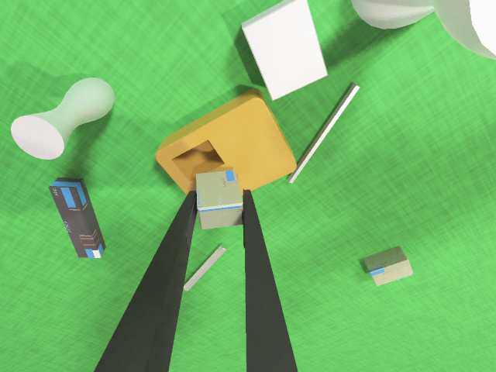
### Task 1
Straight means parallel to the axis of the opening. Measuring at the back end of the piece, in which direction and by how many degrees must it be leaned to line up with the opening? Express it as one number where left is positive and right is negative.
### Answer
+7.9°
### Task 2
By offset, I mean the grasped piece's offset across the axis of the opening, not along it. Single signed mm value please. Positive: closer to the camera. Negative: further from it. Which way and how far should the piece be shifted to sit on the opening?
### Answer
10.1
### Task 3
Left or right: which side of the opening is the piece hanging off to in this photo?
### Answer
right
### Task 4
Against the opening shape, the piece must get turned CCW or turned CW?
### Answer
CCW
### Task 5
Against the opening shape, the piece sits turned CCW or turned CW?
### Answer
CW
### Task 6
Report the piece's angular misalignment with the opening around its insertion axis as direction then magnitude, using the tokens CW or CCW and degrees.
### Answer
CW 28.2
